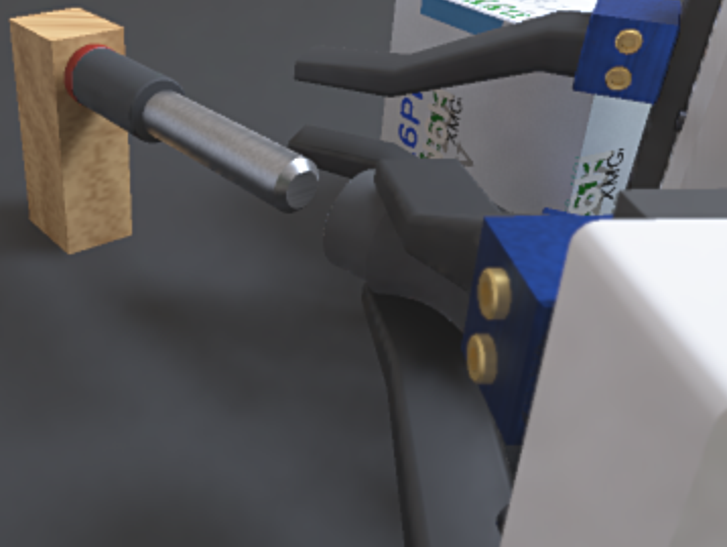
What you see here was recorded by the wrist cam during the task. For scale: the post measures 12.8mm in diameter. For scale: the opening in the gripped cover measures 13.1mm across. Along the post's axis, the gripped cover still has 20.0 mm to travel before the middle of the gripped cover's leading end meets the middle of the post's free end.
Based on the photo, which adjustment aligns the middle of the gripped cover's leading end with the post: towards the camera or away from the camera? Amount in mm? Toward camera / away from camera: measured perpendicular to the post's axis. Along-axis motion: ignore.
away, 4 mm

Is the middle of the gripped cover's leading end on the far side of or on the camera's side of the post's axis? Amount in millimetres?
camera's side, 4 mm

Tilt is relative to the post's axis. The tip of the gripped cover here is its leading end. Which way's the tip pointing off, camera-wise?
Toward the camera.

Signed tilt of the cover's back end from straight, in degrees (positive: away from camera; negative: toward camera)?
+8°

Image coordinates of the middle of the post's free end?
[302, 189]

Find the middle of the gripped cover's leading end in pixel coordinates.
[355, 217]

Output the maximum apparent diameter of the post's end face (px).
41 px

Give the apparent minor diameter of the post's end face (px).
27 px

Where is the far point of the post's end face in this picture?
[313, 195]

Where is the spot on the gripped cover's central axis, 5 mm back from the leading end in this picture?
[376, 227]

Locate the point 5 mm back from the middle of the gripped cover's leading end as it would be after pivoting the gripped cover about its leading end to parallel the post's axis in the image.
[374, 227]

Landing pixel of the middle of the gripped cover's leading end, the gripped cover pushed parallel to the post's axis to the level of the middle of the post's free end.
[290, 181]

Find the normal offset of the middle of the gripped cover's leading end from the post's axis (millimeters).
4 mm
